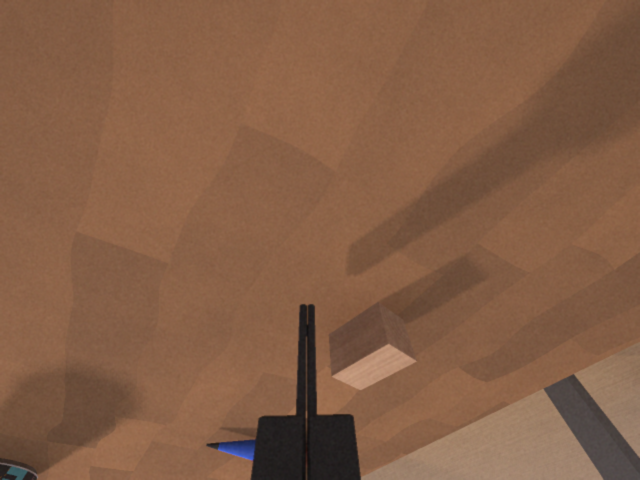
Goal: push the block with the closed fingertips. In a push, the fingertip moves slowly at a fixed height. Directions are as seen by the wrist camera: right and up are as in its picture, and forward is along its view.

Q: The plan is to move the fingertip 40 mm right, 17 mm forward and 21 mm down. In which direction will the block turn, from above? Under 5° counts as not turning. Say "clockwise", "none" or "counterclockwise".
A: clockwise
